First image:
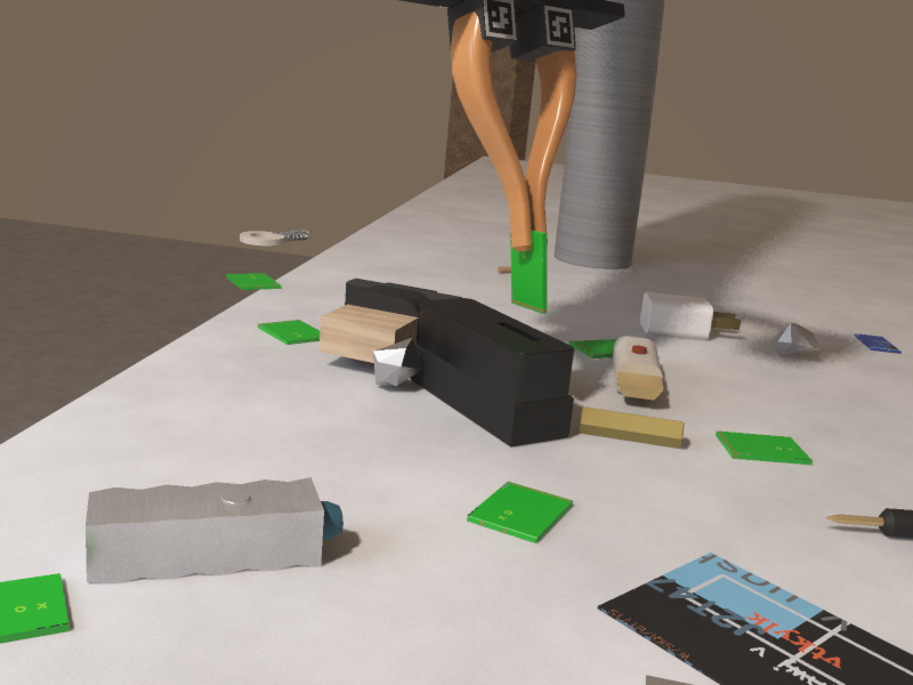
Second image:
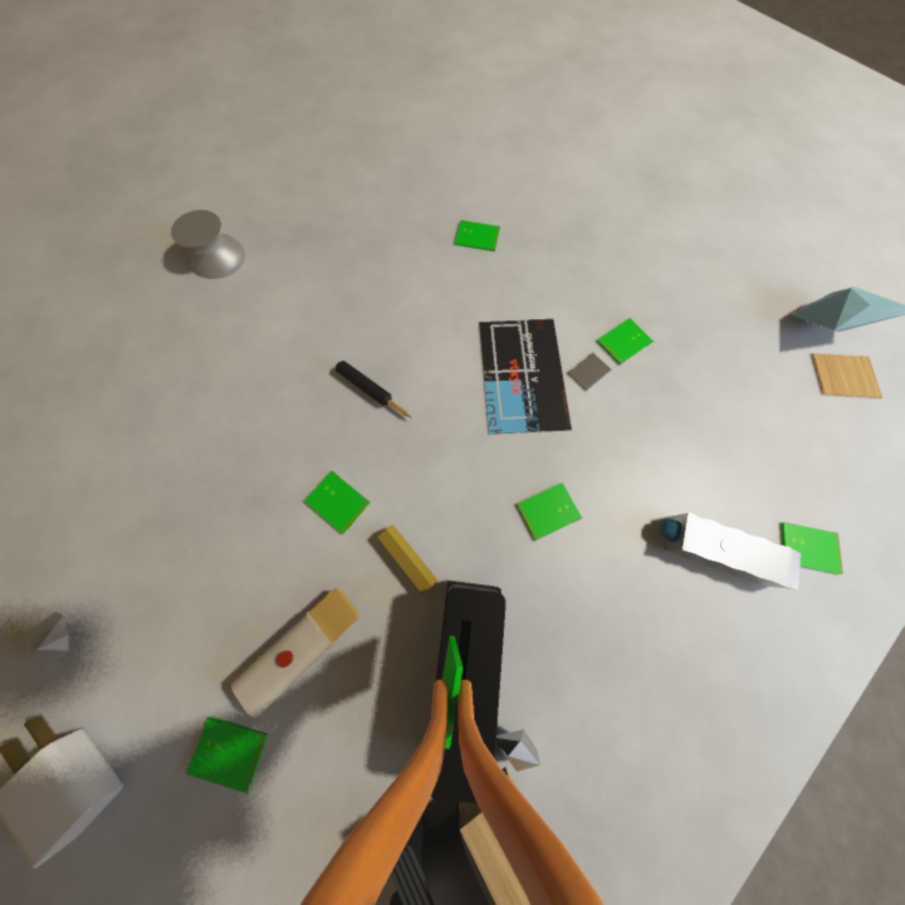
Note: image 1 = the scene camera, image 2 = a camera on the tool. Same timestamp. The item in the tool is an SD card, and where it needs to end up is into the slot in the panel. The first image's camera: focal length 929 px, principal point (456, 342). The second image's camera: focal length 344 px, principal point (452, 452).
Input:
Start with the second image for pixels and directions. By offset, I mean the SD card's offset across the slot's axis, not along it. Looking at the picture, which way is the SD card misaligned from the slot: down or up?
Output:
Down
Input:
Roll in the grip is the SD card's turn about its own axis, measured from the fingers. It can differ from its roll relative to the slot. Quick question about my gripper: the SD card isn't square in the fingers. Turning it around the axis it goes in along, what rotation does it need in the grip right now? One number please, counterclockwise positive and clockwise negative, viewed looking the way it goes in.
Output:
11°
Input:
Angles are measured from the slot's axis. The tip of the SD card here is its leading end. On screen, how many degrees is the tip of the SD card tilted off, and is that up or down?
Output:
6°, up
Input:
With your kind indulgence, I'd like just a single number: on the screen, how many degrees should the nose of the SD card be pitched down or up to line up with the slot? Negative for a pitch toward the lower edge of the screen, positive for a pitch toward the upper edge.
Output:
-6°
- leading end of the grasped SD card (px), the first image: (528, 308)
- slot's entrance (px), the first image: (518, 331)
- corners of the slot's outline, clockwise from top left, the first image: (495, 322), (504, 322), (542, 340), (533, 341)
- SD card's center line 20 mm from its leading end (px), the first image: (528, 259)
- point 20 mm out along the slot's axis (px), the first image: (524, 283)
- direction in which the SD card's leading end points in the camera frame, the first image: [0.03, 0.97, 0.25]
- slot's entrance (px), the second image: (463, 652)
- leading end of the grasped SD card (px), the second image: (446, 666)
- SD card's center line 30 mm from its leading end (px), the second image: (452, 703)
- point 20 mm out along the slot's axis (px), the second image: (465, 666)
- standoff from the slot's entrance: 8 mm
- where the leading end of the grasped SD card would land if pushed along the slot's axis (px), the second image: (446, 660)
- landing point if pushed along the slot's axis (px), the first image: (526, 327)
